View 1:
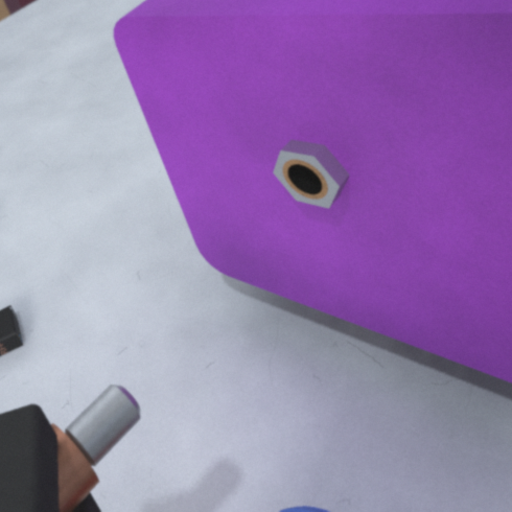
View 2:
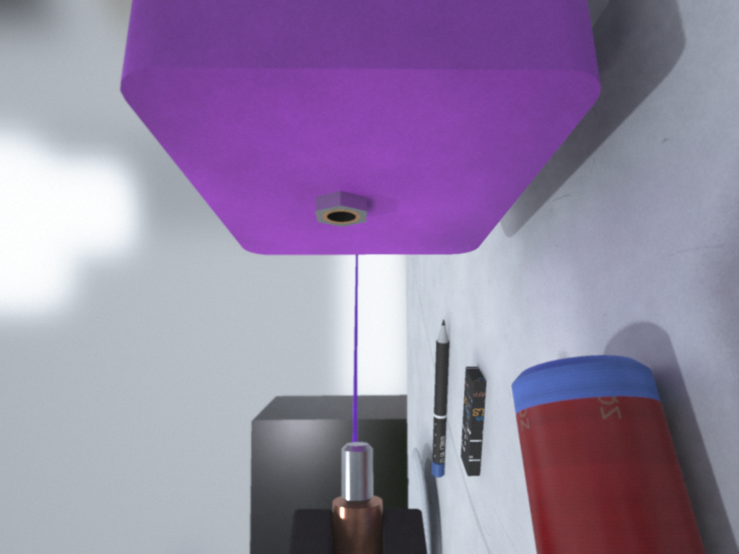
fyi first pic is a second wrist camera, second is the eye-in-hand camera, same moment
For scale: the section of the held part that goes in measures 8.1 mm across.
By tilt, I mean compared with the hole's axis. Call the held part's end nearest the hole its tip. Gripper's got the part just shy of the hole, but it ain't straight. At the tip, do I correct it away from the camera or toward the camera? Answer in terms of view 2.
Away

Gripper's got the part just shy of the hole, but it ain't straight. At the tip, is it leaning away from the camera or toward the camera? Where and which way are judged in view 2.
Toward

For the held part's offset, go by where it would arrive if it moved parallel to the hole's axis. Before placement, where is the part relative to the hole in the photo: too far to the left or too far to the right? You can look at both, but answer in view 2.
It's too far to the right.

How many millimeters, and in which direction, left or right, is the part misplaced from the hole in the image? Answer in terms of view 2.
4 mm, right
